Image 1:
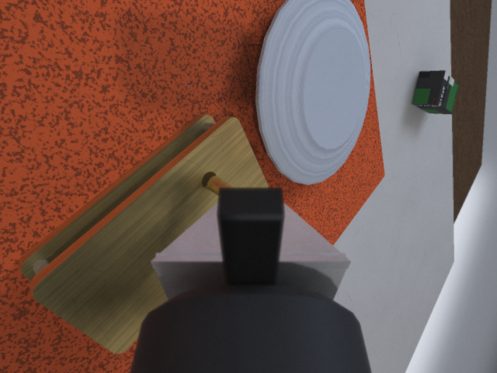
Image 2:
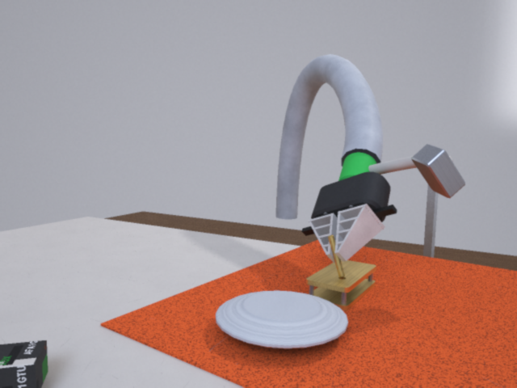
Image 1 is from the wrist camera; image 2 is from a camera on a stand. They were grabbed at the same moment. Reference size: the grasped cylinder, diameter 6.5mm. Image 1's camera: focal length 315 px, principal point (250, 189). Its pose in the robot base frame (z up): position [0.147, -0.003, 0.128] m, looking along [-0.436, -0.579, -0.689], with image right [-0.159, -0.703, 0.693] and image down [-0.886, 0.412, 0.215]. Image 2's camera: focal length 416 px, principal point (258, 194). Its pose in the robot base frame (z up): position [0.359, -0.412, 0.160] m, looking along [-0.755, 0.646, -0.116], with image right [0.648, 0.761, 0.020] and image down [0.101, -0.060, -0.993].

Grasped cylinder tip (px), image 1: (211, 181)
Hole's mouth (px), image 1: (209, 180)
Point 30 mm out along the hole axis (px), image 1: (260, 197)
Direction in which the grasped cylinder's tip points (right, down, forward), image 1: [-0.75, -0.48, 0.46]
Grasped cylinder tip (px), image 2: (342, 277)
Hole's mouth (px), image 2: (342, 278)
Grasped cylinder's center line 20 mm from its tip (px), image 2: (337, 258)
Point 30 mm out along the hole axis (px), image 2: (343, 250)
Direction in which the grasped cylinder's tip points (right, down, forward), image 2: [0.25, 0.96, -0.11]
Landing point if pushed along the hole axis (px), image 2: (342, 278)
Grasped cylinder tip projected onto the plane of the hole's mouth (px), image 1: (209, 180)
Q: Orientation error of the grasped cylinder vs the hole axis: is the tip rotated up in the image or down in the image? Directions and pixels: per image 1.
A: Up
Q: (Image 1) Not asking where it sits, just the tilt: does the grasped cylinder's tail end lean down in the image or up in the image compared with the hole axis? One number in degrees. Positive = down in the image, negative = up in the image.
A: 13
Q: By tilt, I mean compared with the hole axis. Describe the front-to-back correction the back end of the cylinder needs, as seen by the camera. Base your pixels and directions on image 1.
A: Leaning toward the camera
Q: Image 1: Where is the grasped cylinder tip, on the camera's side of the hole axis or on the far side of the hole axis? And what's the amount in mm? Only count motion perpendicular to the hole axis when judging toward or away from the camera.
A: 0.0 mm
